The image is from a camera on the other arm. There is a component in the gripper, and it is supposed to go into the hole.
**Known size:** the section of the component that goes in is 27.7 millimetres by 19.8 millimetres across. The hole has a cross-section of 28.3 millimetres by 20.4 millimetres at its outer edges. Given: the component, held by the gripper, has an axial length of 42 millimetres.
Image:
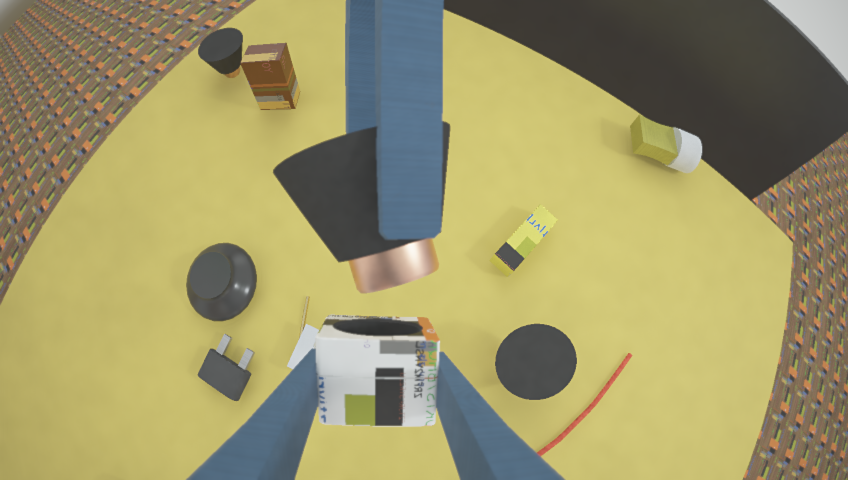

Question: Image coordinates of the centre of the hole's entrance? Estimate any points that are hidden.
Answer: [377, 326]
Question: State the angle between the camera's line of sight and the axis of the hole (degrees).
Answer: 74 deg
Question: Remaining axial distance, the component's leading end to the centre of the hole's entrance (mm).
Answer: 16 mm
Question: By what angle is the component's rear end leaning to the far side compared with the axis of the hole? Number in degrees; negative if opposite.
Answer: 0
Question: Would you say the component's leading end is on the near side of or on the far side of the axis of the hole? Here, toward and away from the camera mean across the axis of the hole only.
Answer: Near side
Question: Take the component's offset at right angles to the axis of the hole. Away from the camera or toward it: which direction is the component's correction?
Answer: Away from the camera.
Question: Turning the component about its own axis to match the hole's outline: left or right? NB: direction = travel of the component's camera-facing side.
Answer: Left
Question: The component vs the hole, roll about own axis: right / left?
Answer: Right
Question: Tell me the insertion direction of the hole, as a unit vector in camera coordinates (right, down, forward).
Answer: [-0.04, 1.00, 0.04]
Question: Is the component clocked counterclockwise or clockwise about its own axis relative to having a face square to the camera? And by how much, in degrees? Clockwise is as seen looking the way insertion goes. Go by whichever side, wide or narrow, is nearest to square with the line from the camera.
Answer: Counterclockwise, 14 deg
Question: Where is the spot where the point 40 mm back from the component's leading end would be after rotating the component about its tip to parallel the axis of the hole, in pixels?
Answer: [404, 153]
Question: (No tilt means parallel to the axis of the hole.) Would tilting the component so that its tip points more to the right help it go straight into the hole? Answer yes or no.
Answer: no
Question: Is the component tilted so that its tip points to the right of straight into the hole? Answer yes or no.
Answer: yes
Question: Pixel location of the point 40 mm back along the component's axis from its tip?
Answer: [365, 157]
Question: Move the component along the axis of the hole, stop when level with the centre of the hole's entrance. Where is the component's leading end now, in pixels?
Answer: [398, 330]
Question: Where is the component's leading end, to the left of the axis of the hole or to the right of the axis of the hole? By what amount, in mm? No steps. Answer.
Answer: Right, 7 mm
